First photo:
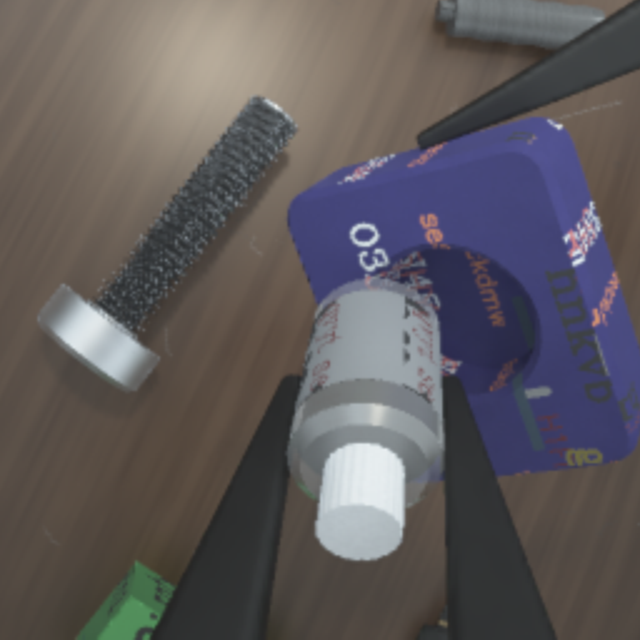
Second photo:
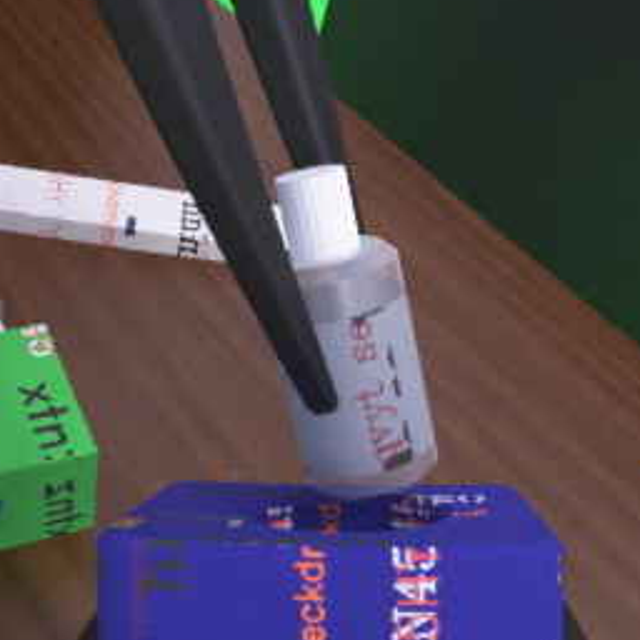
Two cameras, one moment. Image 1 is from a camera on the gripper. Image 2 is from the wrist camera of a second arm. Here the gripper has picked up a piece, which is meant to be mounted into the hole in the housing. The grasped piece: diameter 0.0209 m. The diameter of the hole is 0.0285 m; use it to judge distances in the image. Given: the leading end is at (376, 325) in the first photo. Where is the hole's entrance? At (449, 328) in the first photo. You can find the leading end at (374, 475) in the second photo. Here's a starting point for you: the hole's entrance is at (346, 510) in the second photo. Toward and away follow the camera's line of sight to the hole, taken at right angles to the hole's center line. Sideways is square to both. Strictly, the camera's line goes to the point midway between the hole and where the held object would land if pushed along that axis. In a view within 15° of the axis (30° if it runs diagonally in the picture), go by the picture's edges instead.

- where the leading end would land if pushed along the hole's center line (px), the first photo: (384, 316)
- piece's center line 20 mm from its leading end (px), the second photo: (349, 362)
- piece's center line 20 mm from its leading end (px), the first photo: (370, 394)
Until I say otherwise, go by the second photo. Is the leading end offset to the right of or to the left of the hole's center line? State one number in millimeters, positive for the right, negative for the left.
4.3
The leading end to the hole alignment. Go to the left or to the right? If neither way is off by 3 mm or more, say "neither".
left
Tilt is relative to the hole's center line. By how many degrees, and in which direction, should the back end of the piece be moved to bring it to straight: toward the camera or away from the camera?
19.0°, away from the camera
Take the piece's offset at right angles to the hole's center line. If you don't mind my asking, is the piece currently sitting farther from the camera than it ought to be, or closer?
farther
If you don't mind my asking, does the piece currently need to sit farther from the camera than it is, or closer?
closer
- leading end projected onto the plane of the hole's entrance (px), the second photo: (374, 497)
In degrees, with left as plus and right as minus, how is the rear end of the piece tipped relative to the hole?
+11.4°
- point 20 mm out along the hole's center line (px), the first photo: (403, 386)
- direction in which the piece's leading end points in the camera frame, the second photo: [0.19, 0.97, 0.13]
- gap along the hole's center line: 3.6 mm
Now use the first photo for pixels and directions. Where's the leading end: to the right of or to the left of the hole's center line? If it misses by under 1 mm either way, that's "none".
left
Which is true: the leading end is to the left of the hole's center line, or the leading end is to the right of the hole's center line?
left
